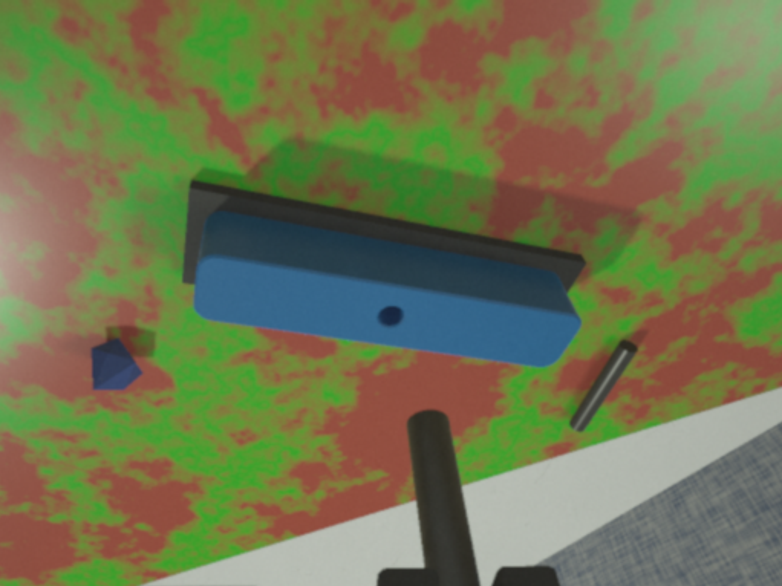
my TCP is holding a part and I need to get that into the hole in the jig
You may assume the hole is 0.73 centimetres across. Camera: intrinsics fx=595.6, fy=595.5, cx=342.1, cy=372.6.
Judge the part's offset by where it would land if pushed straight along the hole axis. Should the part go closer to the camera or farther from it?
Farther
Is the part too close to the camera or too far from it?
Too close
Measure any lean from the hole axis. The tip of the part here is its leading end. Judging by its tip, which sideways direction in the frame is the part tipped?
Right
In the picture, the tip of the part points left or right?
right
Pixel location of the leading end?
x=427, y=423
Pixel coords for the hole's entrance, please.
x=391, y=316
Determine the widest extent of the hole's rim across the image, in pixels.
26 px
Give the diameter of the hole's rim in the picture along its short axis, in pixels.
19 px
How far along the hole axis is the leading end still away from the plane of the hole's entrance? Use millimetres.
67.9 mm
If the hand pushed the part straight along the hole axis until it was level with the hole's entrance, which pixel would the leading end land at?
x=380, y=204
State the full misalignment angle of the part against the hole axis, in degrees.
2.5°
